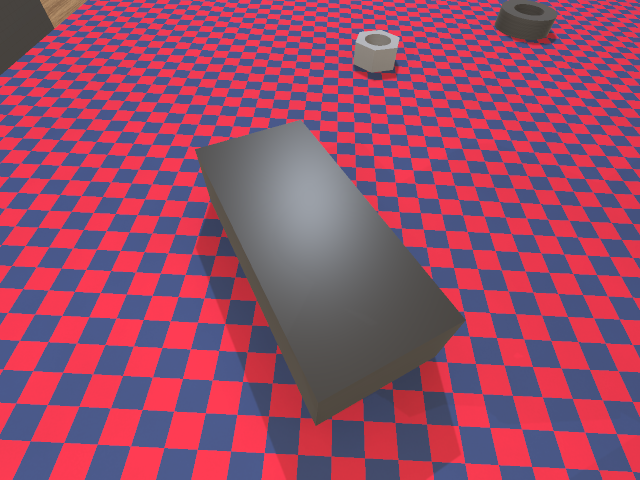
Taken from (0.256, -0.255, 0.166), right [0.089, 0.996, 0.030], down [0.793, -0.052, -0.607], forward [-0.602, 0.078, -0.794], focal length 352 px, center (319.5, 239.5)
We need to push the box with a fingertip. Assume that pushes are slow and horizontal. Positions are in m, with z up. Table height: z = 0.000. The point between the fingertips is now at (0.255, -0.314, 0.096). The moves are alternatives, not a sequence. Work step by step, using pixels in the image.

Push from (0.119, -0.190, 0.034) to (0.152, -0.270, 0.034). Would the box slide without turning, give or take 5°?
Center of mass: (306, 246)
Path: (408, 181) to (260, 237)
Looking along the push, its line passes 0.005 m right of the center of mass.
Pushing on the right turns it counterclockwise.
Answer: No.

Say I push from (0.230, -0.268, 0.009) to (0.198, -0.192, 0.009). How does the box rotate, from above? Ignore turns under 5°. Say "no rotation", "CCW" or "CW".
Center of mass: (306, 246)
Path: (271, 431) to (433, 339)
Looking along the push, its line passes 0.067 m right of the center of mass.
Pushing on the right turns it counterclockwise.
Answer: CCW
